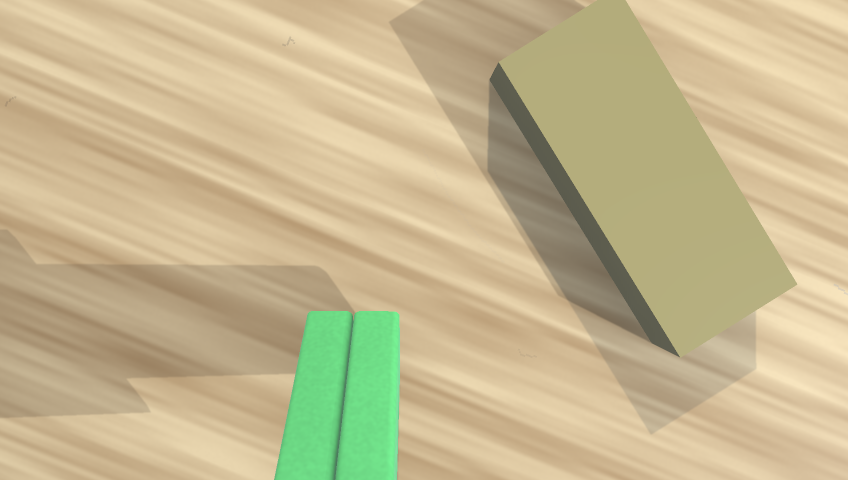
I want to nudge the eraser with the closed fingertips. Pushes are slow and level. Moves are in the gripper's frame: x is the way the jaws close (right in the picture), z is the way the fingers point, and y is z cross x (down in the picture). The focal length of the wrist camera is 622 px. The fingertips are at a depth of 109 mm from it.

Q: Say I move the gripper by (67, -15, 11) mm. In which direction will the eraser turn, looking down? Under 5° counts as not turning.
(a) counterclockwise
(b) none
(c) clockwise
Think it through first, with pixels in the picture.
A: The push goes from (355, 341) to (738, 237).
In the picture, it goes mostly right.
The center of mass is at (635, 177).
The push's line passes below the center of mass.
Pushing right, below the center of mass, turns it counterclockwise.
Answer: a
